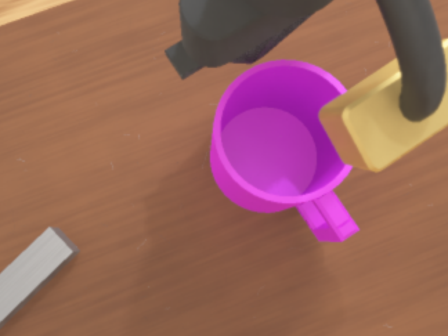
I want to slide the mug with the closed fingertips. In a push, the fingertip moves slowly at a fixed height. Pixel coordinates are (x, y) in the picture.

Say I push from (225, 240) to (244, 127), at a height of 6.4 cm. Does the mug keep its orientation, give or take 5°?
No.
